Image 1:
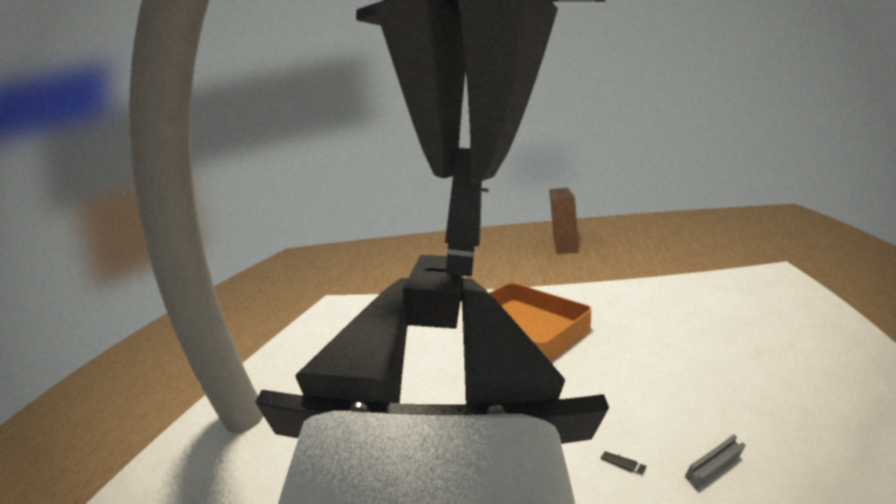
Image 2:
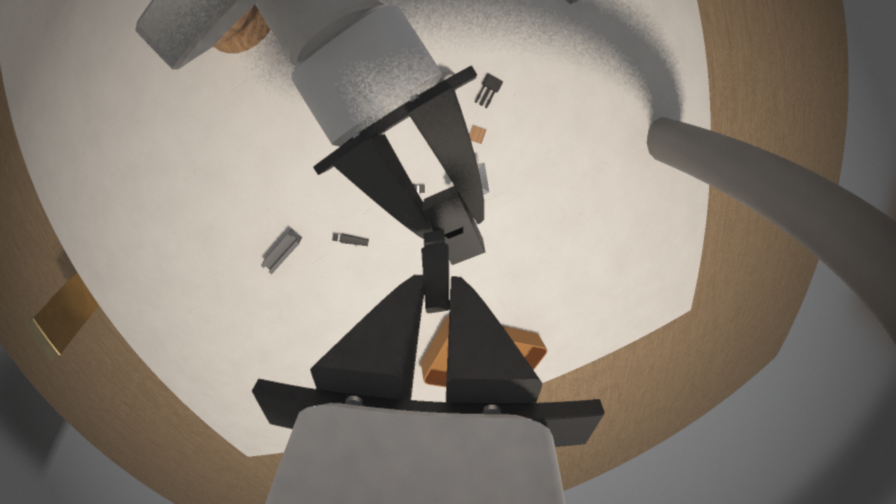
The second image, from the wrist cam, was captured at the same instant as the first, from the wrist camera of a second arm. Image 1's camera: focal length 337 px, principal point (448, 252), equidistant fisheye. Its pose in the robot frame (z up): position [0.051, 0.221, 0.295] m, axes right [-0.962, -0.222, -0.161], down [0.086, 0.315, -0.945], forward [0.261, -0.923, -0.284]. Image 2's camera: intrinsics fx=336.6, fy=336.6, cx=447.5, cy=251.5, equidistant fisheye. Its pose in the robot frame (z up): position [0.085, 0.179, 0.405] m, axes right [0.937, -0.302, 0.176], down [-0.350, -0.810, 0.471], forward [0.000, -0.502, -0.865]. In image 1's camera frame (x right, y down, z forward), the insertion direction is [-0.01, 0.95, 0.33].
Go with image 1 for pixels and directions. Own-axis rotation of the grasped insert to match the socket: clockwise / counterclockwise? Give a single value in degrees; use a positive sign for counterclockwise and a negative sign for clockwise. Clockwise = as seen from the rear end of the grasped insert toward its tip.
+14
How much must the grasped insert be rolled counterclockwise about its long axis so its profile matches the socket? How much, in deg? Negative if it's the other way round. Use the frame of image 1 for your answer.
+14
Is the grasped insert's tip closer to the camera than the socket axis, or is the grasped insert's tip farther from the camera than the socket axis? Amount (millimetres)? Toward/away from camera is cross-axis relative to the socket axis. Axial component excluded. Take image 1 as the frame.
Closer, 6 mm
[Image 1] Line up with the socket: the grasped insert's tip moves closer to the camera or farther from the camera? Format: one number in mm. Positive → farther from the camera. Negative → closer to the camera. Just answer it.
+6
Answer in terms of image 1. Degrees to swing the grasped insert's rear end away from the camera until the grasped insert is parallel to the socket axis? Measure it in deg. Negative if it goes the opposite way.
-12
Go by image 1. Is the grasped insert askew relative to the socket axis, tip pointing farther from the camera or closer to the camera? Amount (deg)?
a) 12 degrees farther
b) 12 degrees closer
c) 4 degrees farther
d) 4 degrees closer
b
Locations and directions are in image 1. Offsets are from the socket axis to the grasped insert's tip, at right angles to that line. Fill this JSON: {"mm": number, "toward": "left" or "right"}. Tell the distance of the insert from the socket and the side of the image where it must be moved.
{"mm": 9, "toward": "left"}
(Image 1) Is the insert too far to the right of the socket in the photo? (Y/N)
Y
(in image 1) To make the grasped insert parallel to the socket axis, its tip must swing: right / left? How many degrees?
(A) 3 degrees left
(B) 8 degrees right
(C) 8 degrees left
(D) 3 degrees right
D
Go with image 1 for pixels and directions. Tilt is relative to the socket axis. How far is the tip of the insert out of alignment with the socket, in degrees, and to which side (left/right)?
3 degrees, left
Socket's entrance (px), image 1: (437, 270)
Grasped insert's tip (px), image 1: (459, 274)
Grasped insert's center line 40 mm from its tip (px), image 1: (467, 172)
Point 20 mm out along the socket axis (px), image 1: (438, 222)
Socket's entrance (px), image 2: (454, 233)
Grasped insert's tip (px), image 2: (434, 233)
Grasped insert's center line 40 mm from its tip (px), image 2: (436, 292)
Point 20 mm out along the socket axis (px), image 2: (455, 253)
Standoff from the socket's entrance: 0 mm
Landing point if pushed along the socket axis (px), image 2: (434, 232)
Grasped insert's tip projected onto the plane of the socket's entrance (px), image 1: (459, 275)
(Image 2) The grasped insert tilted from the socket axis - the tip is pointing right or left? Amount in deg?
Left, 3 degrees
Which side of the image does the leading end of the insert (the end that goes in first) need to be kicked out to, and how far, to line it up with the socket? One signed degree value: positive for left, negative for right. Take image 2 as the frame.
-3°
